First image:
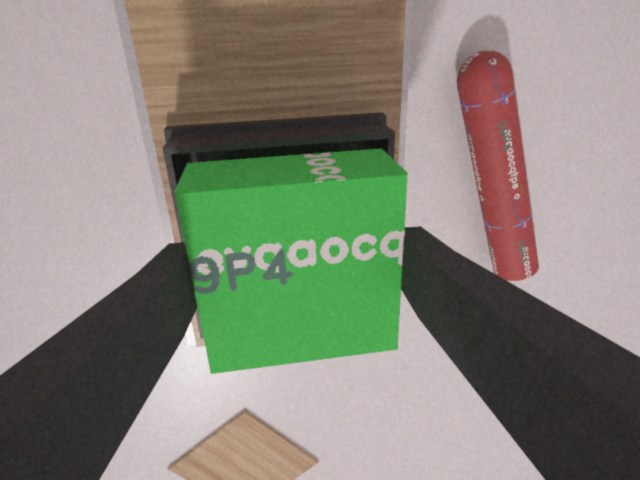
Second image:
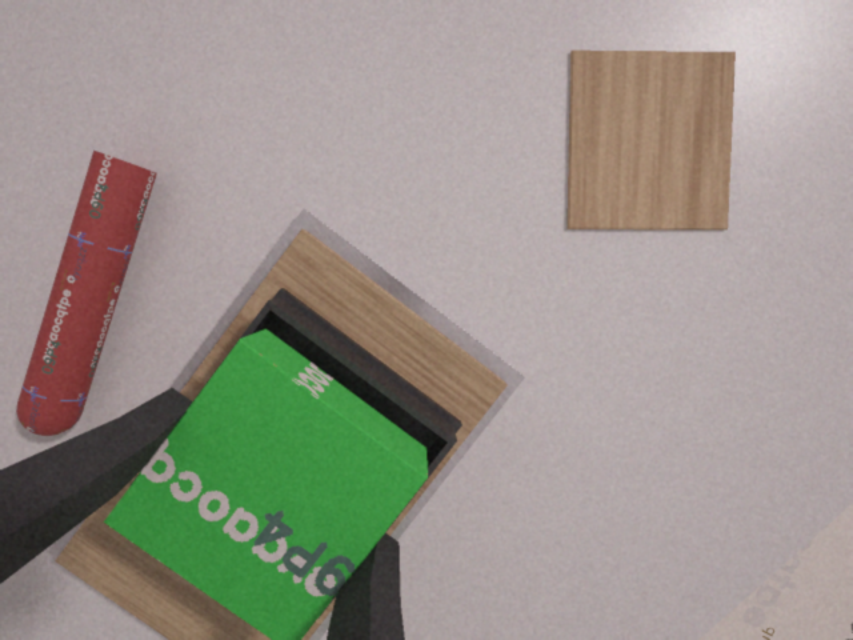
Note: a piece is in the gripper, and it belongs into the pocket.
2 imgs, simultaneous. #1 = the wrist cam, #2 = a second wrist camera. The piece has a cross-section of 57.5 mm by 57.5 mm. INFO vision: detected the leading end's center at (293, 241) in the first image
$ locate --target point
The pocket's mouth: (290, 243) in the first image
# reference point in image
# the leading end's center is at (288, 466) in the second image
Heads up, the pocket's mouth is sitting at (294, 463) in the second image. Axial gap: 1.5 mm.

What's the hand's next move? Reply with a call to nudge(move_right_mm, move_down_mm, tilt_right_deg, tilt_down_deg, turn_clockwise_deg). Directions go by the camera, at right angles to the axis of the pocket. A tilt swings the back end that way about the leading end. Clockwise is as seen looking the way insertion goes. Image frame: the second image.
nudge(1.5, -0.4, 0, 0, 0)

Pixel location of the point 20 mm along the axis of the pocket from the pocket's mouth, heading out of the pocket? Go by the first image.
(296, 273)

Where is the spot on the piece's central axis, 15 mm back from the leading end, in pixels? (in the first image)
(297, 264)

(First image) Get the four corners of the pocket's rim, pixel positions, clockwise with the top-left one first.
(170, 154), (388, 138), (382, 312), (205, 333)

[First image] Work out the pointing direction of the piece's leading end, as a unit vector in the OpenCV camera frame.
[-0.15, -0.44, 0.89]

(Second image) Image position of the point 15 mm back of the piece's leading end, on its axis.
(275, 485)

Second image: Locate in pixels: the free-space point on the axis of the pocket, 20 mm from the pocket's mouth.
(277, 488)

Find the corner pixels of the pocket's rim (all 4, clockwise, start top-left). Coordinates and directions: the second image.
(269, 309), (448, 442), (317, 610), (139, 484)

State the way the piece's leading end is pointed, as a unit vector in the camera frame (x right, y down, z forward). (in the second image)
[-0.02, -0.08, 1.00]

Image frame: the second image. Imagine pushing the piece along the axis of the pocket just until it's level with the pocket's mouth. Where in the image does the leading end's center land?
(289, 464)

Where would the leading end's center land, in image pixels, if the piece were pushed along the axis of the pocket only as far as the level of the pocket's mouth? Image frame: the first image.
(292, 239)
